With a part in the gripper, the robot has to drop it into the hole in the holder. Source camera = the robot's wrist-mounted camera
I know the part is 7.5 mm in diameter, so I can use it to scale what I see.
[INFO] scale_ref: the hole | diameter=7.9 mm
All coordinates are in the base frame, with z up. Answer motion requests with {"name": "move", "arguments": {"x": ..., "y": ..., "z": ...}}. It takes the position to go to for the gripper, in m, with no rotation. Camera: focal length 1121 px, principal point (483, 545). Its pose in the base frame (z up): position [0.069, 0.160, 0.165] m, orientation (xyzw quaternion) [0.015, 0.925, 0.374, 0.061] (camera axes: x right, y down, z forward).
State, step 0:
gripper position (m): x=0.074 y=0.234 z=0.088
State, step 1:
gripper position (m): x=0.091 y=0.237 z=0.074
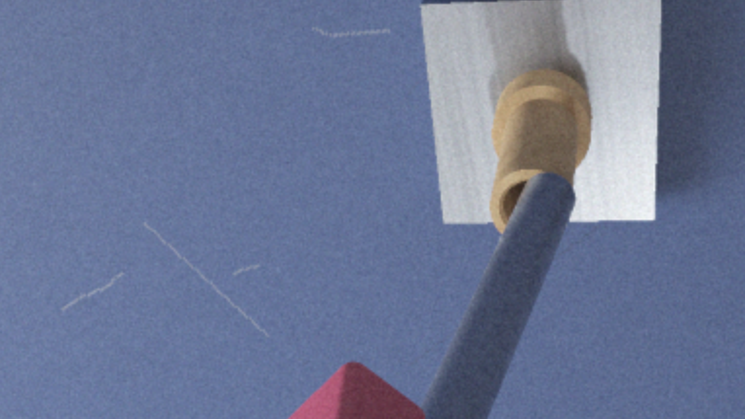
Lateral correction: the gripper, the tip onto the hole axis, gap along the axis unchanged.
{"name": "move", "arguments": {"x": 0.094, "y": 0.240, "z": 0.074}}
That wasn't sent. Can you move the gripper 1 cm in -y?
{"name": "move", "arguments": {"x": 0.091, "y": 0.227, "z": 0.074}}
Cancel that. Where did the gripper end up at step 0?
x=0.074 y=0.234 z=0.088
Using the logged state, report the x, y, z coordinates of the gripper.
x=0.091 y=0.237 z=0.074
